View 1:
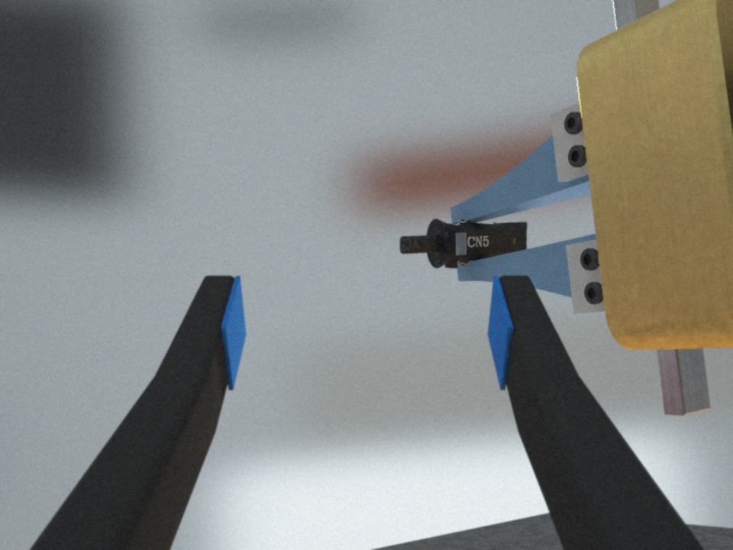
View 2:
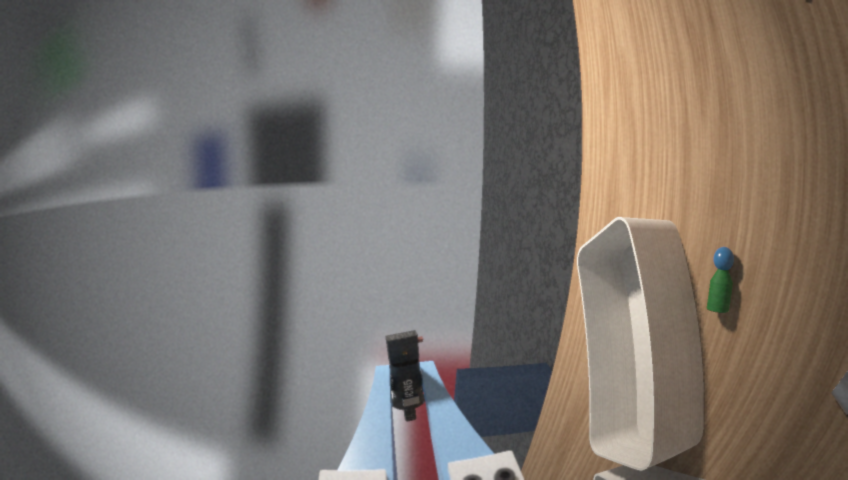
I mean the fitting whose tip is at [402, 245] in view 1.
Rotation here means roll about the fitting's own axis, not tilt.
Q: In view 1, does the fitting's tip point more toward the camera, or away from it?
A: Toward
